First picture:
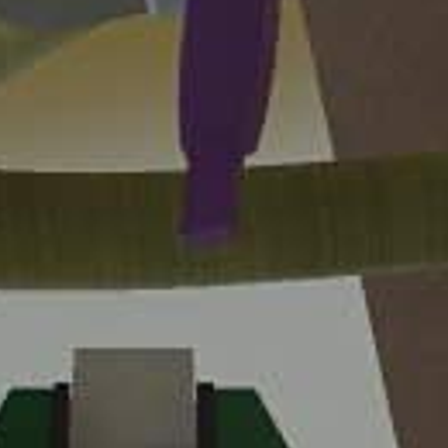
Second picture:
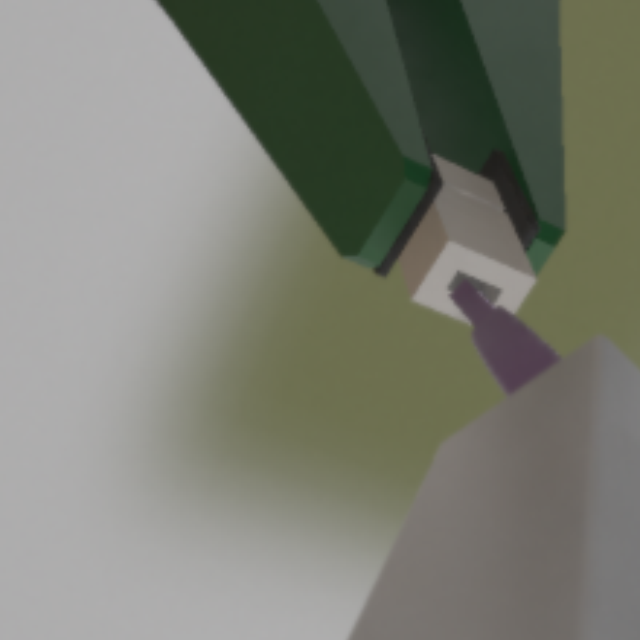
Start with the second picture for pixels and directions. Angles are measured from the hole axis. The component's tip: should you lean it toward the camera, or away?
toward
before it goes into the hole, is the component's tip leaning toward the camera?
no
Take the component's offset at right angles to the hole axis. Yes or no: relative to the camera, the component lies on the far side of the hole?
No
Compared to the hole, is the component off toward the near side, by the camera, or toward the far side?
Toward the near side, 9 mm.
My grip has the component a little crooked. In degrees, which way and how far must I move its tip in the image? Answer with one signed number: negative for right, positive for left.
-7°
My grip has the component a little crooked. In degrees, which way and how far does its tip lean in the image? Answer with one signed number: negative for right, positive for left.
7°
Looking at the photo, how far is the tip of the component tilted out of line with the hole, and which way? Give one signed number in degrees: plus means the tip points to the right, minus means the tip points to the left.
-7°
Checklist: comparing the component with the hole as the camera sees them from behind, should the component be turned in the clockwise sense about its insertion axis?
No
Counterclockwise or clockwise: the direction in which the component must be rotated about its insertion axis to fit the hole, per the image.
counterclockwise
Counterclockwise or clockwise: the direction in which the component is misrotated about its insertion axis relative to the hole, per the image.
clockwise
